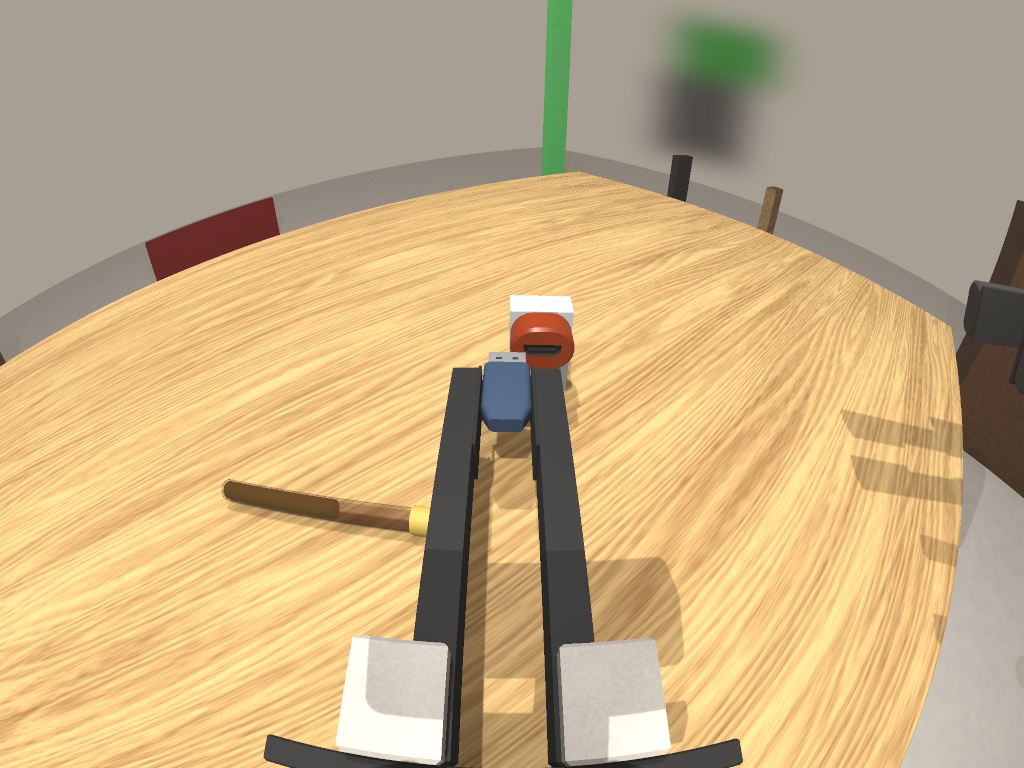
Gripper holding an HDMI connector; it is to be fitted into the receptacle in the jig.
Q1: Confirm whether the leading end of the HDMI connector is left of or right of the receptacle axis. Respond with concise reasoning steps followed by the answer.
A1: Leading end at x=507, y=356, receptacle at x=542, y=350
Gap along the axis ≈ 3.3 mm
Pushed straight in, it lands at x=507, y=351
Its miss has a component of 35.1 px left
Scale that way ≈ 2.55 px/mm
Offset = 35.1 / 2.55 = 13.8 mm
Answer: Left

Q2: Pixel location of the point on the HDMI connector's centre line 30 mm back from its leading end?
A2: x=506, y=408

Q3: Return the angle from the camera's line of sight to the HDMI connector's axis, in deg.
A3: 35°

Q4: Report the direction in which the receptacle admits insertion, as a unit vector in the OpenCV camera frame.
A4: [0.00, -0.62, 0.78]

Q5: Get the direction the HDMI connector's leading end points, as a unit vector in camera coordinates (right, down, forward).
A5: [0.00, -0.63, 0.78]

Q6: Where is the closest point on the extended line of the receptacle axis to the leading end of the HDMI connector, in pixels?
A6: x=542, y=355
